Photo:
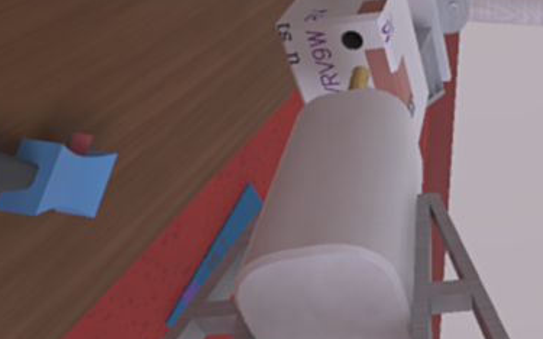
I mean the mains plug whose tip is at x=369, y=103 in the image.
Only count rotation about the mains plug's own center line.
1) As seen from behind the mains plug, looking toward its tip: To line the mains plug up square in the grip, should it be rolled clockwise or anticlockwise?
clockwise

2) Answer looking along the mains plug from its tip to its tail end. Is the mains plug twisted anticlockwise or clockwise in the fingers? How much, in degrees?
6° clockwise
